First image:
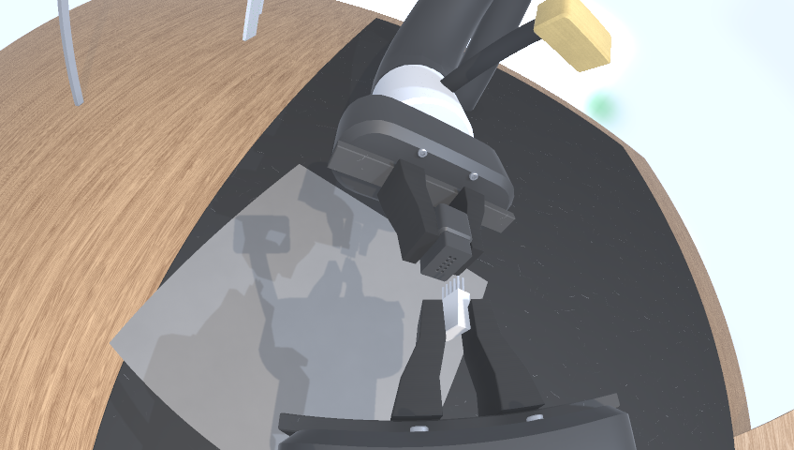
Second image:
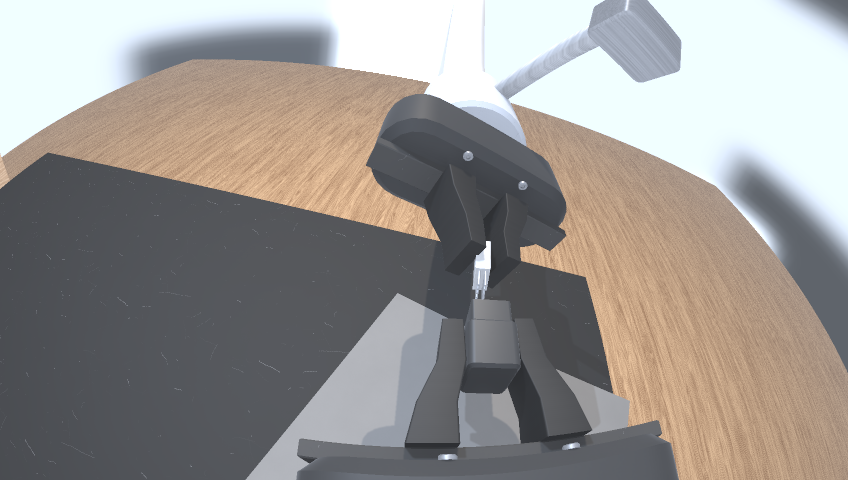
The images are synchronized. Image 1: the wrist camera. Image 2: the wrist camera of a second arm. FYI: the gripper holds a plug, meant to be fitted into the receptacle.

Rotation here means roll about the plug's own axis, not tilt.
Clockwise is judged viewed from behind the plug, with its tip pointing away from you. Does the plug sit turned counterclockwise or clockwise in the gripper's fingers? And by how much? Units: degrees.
29° clockwise

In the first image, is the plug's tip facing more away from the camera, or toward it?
Away

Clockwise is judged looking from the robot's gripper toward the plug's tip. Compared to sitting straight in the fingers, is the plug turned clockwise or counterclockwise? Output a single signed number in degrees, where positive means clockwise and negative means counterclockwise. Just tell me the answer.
29

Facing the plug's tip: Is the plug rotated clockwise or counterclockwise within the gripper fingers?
Counterclockwise

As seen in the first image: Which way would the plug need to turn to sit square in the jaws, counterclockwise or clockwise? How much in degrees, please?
29° counterclockwise
